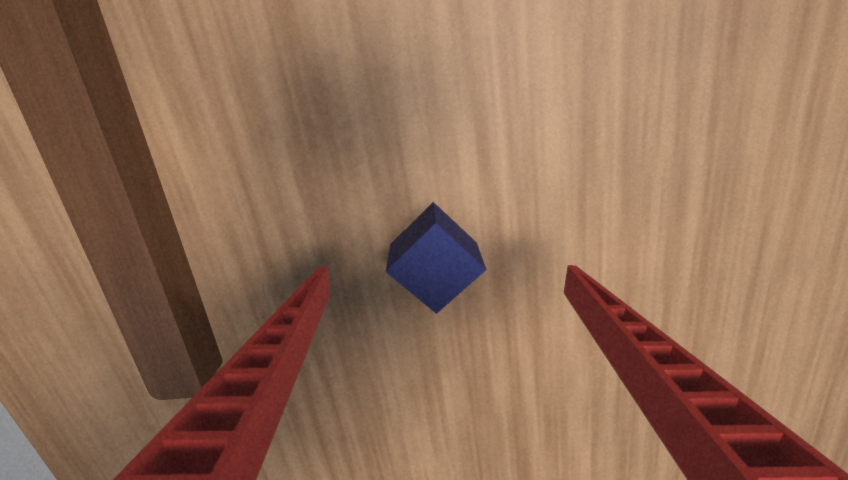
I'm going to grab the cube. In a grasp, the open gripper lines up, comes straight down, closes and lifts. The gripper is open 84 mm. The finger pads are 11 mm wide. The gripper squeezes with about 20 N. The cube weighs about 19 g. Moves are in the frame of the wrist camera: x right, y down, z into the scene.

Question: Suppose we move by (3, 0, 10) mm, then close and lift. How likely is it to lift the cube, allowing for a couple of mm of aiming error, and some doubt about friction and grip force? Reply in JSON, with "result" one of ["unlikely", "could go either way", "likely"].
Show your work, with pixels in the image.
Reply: Open fingertips: (341, 277) and (562, 275)
Their height above the table: 30 mm
Way in: clear.
Between the pads: nothing. They close 2 mm short of it.
Answer: {"result": "unlikely"}

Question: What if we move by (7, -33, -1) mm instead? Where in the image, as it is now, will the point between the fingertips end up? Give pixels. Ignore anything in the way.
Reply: (468, 186)

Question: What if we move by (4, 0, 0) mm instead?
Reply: (460, 280)

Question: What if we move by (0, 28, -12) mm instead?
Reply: (449, 369)

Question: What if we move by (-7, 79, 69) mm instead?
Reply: (426, 415)
